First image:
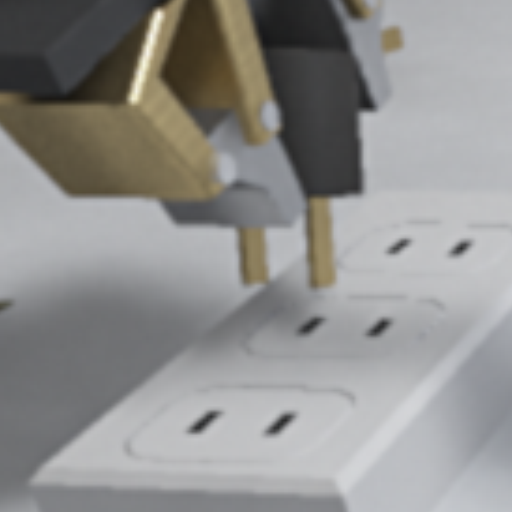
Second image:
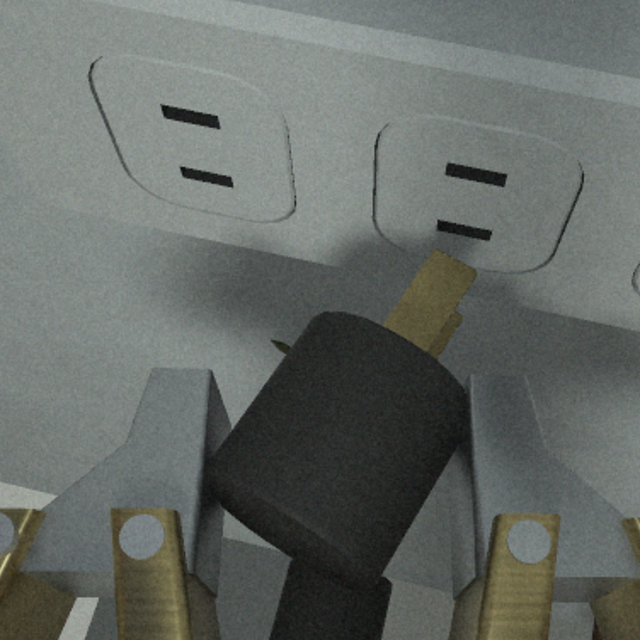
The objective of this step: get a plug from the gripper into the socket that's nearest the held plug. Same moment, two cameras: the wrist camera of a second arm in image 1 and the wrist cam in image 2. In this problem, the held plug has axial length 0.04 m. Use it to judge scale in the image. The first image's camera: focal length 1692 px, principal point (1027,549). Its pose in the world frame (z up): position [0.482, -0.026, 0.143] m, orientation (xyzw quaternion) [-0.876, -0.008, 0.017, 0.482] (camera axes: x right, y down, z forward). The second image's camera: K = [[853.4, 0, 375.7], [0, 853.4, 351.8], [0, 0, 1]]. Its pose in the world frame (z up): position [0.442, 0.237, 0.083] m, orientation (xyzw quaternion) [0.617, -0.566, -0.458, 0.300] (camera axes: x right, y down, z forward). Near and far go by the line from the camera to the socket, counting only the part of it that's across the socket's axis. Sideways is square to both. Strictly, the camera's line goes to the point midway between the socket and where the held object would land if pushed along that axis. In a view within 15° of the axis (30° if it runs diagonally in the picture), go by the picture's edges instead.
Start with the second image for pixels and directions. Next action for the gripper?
Tilt the plug's back end 18° to the right, pivoting on its tip. Move the plug 8.6 mm nearer to the camera. Then slide it straight in.
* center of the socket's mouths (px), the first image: (345,326)
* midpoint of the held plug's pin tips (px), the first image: (289,286)
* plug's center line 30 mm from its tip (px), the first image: (275,109)
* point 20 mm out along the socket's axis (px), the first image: (317,219)
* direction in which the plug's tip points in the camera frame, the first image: [-0.03, 0.97, 0.25]
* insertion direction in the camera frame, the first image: [0.02, 0.85, 0.53]
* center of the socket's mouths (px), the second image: (469,204)
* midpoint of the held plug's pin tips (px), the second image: (450,284)
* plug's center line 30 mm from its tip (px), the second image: (331,467)
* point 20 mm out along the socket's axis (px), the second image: (439,340)
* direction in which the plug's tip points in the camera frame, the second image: [0.52, -0.77, 0.37]
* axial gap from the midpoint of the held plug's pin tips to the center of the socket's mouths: 7.4 mm
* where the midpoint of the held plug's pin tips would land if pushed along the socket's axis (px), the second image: (460,238)
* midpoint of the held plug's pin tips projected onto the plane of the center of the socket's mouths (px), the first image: (299,324)

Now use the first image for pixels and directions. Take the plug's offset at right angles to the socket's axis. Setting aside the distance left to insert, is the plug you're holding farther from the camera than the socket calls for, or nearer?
Farther

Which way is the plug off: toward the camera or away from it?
Away from the camera, 4.7 mm.

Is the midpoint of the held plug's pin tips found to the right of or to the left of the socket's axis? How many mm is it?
left, 7.2 mm

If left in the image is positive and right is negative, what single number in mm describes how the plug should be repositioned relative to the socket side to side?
-7.2 mm
